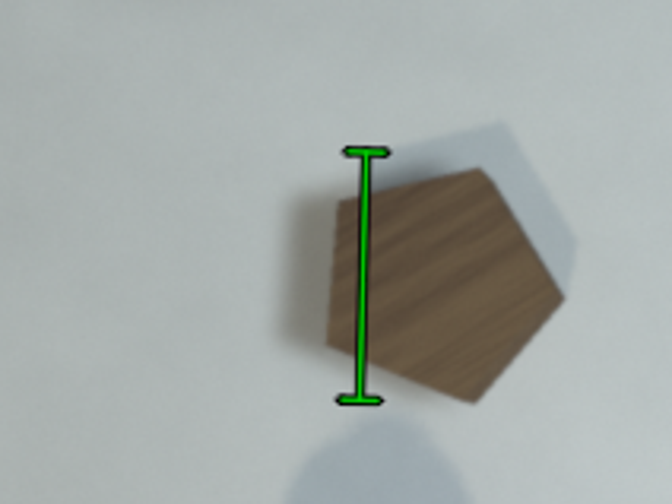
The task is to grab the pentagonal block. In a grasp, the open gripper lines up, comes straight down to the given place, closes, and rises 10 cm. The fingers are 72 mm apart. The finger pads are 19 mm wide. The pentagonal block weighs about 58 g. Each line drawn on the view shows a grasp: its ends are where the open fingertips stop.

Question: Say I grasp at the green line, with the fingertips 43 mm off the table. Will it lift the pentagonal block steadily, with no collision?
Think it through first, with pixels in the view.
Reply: Open fingertips: (359, 400) and (366, 152)
Way in: clear.
Between the pads: nothing. They close 13 mm short of it.
Answer: No.
